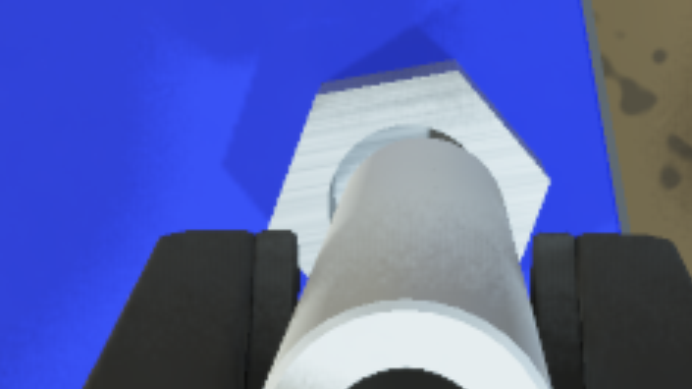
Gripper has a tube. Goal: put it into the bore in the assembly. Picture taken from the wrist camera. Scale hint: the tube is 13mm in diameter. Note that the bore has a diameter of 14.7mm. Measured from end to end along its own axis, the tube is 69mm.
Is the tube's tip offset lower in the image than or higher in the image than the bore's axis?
higher

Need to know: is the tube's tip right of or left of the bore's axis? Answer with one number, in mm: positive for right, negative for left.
1.2

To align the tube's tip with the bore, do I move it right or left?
left

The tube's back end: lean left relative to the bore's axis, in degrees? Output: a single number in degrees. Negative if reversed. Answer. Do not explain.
0.7

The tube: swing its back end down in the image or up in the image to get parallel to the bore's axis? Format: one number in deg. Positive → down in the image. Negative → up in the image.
1.8
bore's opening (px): (408, 205)
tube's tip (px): (422, 221)
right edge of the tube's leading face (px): (507, 222)
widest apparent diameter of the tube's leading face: 169 px
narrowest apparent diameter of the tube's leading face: 167 px
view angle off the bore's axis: 9.3°
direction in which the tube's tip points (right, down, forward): [0.05, -0.03, 1.00]
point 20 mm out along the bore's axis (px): (407, 245)

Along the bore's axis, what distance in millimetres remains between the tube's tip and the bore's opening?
Can't tell exactly from nearly end-on: probably 15 to 34 mm. A side view would settle it.
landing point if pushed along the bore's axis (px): (421, 170)
